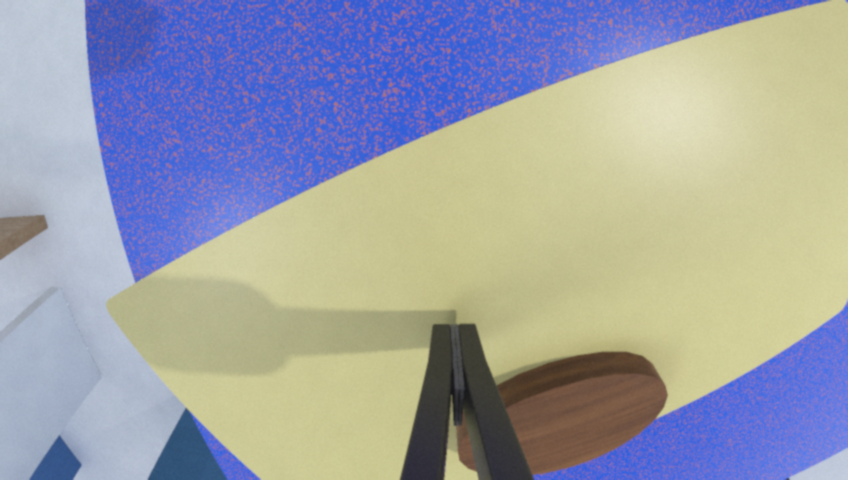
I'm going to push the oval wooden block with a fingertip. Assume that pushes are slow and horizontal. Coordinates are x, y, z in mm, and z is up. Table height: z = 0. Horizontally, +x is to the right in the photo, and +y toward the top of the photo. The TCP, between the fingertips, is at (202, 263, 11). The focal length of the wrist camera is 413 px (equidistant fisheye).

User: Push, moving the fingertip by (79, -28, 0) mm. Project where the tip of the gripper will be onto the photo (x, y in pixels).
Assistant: (599, 378)

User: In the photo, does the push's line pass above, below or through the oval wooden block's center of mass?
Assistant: Above it

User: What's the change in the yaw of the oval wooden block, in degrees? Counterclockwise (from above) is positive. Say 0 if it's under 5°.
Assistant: -25

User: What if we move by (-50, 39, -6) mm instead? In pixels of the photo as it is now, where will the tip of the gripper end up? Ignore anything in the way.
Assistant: (339, 260)
